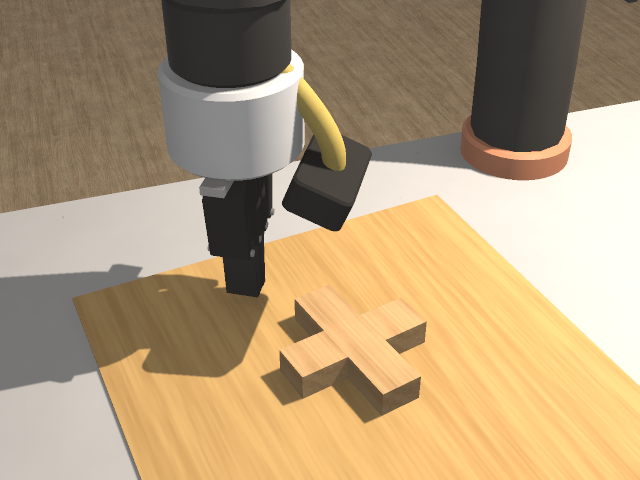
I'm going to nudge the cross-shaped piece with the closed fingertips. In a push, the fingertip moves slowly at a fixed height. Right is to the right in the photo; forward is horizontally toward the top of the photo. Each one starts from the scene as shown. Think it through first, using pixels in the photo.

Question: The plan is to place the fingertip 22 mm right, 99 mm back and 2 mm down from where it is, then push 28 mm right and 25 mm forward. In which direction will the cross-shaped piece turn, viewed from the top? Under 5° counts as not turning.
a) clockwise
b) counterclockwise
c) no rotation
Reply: Center of mass: [354, 346]
Path: [272, 401] to [321, 369]
The line of the push goes through the center of mass.
That leaves almost no lever to turn it.
Answer: c

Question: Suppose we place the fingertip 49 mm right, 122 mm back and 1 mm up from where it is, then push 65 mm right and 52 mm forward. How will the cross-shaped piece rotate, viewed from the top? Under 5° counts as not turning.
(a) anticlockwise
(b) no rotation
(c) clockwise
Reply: Center of mass: [354, 346]
Path: [319, 428] to [429, 360]
Looking along the push, its line passes 38 mm right of the center of mass.
Pushing on the right turns it counterclockwise.
Answer: a

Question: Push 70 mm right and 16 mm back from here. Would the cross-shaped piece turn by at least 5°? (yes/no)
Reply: Center of mass: [354, 346]
Path: [246, 286] to [352, 302]
Looking along the push, its line passes 39 mm left of the center of mass.
Pushing on the left turns it clockwise.
Answer: yes

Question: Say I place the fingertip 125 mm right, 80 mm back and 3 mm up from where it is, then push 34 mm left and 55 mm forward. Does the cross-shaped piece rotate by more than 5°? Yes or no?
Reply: Center of mass: [354, 346]
Path: [451, 370] to [386, 308]
Looking along the push, its line passes 35 mm right of the center of mass.
Pushing on the right turns it counterclockwise.
Answer: Yes

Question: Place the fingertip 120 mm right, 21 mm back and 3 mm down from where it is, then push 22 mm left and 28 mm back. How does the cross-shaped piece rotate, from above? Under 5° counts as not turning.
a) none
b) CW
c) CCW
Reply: Center of mass: [354, 346]
Path: [431, 311] to [399, 342]
Looking along the push, its line passes 18 mm left of the center of mass.
Pushing on the left turns it clockwise.
Answer: b

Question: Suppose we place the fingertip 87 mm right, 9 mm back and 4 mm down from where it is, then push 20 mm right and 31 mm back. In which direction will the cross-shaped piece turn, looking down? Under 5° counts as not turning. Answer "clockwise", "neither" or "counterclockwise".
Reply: Center of mass: [354, 346]
Path: [378, 300] to [412, 333]
Looking along the push, its line passes 40 mm left of the center of mass.
Pushing on the left turns it clockwise.
Answer: clockwise

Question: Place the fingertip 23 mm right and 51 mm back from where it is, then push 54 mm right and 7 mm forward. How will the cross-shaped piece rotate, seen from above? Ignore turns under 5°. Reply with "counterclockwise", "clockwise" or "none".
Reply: Center of mass: [354, 346]
Path: [277, 339] to [365, 330]
Looking along the push, its line passes 12 mm left of the center of mass.
Pushing on the left turns it clockwise.
Answer: clockwise

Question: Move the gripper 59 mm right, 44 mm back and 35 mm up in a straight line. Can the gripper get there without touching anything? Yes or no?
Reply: Path of the gripper's tip: [246, 286] to [336, 289]
Height above the table: 8 mm to 43 mm
Nothing is in the way.
Answer: Yes
